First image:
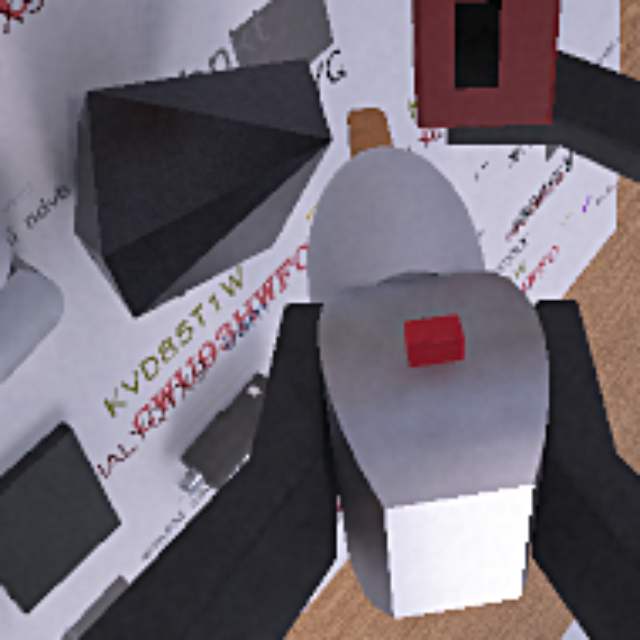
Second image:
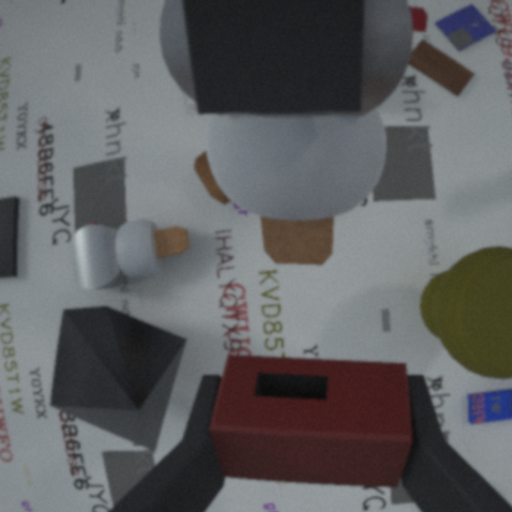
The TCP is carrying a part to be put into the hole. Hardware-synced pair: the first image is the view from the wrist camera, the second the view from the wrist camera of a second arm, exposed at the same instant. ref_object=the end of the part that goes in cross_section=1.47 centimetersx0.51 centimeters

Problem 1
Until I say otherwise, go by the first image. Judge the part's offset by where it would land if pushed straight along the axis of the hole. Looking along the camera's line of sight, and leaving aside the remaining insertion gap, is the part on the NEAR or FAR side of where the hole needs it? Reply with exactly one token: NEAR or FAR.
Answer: NEAR
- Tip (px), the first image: [364, 137]
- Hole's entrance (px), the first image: [477, 45]
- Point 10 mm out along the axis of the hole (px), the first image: [482, 82]
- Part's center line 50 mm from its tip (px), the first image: [427, 421]
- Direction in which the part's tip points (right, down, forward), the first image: [-0.17, -0.69, 0.70]
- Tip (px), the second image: [299, 258]
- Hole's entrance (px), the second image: [291, 386]
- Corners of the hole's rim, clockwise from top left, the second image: [257, 372], [328, 376], [326, 400], [253, 396]
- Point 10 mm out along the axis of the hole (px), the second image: [289, 357]
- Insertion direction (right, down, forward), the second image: [0.00, 0.67, 0.74]
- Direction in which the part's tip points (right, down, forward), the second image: [0.01, 0.57, 0.82]
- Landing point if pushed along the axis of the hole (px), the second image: [301, 332]
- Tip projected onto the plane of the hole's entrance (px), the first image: [364, 45]

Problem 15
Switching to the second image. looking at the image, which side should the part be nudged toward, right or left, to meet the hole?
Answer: left

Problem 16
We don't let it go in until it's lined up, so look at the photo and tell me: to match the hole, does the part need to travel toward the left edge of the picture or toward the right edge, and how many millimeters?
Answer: Toward the left edge, 3.0 mm

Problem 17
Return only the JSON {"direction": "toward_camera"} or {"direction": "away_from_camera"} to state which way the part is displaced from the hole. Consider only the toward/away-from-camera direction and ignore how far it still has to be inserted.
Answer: {"direction": "away_from_camera"}

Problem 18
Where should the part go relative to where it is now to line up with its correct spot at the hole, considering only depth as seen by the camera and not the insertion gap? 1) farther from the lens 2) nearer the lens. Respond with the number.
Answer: 2
